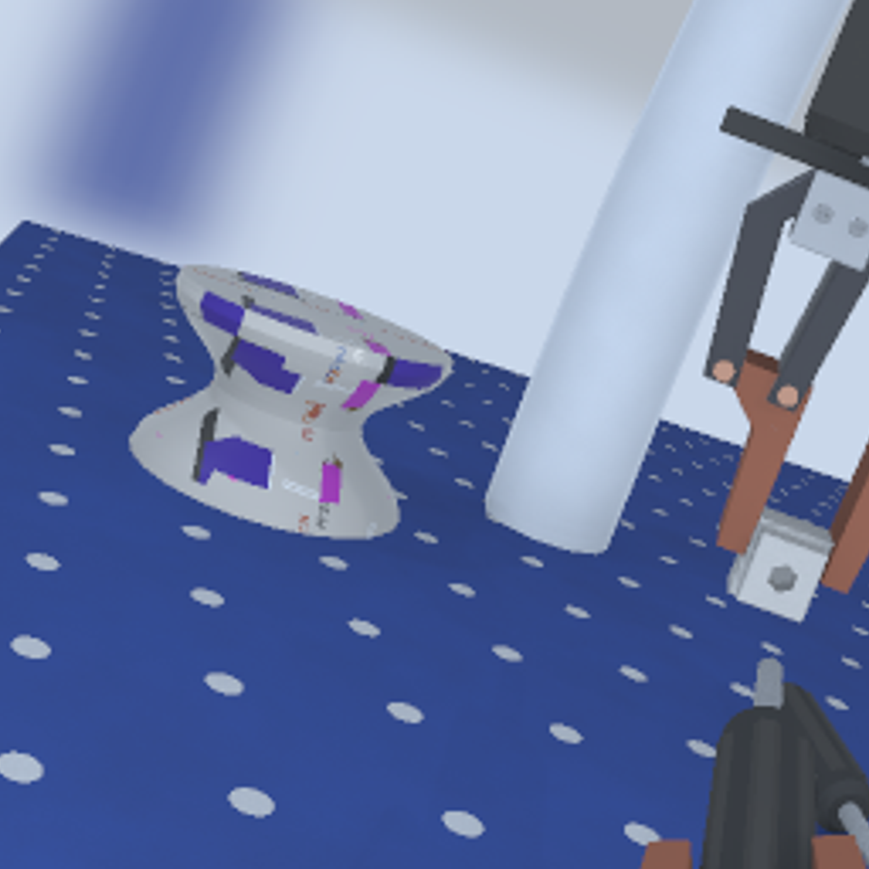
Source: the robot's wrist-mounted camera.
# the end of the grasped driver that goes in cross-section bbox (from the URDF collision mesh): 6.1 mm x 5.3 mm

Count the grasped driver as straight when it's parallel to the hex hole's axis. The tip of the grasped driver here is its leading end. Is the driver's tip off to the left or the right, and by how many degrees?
The right, 4°

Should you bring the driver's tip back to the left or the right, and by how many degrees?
The left, 4°

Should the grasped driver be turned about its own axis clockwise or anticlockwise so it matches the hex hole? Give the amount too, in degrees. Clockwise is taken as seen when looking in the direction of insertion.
Unclear from this view: probably between 17° clockwise and 14° anticlockwise. A closer look or another angle would help.

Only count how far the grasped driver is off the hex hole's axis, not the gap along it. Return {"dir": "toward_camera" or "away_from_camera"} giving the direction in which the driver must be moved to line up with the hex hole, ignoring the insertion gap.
{"dir": "toward_camera"}

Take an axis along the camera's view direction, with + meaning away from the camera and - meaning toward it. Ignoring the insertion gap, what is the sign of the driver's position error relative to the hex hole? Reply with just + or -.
+

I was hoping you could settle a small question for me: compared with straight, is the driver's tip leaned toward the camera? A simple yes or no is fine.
Yes

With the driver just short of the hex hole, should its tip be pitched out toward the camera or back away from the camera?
Back away from the camera

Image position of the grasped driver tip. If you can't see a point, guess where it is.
(769, 668)

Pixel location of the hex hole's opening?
(782, 578)

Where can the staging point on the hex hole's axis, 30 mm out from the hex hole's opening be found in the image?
(789, 619)

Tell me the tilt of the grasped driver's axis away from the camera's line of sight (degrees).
26

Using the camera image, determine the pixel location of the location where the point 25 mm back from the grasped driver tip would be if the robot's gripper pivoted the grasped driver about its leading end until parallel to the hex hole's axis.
(773, 709)

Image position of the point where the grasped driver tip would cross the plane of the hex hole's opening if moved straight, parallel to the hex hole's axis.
(769, 665)

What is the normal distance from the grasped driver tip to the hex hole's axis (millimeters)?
21.3
